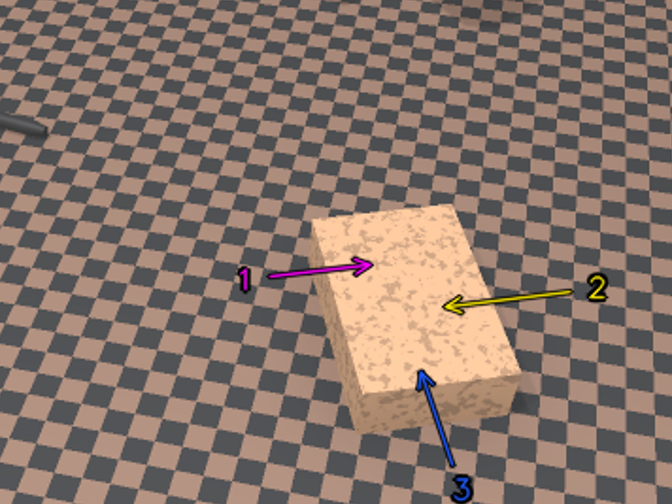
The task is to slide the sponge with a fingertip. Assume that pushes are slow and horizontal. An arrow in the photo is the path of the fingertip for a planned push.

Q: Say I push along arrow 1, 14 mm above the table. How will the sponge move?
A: It slides, and turns clockwise by about 25° (seen from above).

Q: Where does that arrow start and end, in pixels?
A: From (269, 276) to (369, 264)
